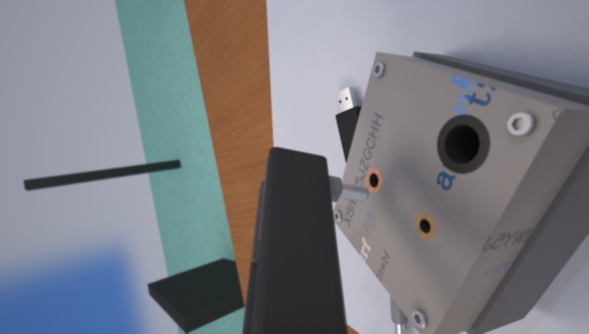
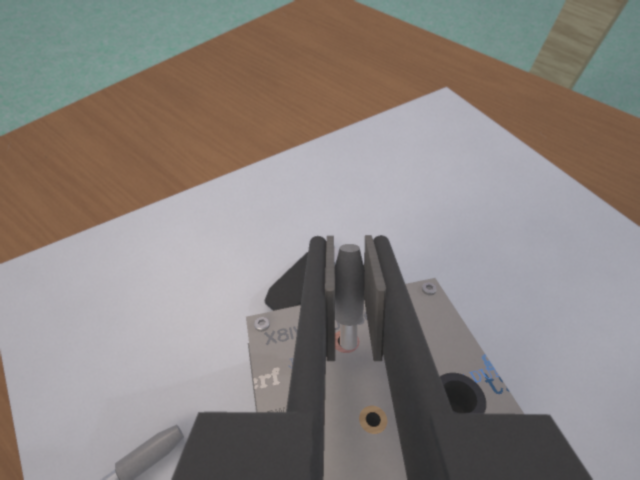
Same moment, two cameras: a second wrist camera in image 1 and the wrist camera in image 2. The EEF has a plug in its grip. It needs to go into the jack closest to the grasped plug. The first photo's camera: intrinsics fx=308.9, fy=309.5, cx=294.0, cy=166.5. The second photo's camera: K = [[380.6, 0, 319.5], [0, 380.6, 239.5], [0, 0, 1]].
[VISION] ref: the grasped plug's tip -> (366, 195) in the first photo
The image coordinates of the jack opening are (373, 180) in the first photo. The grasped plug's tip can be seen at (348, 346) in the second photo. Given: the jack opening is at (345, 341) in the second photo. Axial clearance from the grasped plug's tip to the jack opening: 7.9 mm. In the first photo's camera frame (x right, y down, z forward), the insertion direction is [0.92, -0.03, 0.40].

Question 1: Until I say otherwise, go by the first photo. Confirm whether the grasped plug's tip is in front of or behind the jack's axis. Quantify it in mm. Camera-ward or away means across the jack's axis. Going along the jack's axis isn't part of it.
in front, 5.1 mm
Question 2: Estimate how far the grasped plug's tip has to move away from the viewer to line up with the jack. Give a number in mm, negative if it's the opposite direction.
5.1
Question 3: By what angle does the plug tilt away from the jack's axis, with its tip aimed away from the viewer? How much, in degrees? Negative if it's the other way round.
-13
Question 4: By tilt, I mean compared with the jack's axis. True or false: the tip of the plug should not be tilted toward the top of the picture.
False
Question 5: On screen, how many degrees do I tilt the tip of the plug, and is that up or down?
14°, up
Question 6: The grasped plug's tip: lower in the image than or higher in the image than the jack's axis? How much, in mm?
lower, 5.2 mm
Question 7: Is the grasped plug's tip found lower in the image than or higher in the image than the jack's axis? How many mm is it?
lower, 5.2 mm
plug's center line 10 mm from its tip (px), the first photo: (340, 190)
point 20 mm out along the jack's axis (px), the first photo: (328, 183)
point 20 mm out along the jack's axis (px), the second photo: (347, 304)
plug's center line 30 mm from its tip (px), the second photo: (349, 262)
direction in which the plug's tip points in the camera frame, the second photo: [0.02, 0.93, 0.38]
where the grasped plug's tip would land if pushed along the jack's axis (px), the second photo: (347, 359)
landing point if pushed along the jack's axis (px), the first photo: (383, 193)
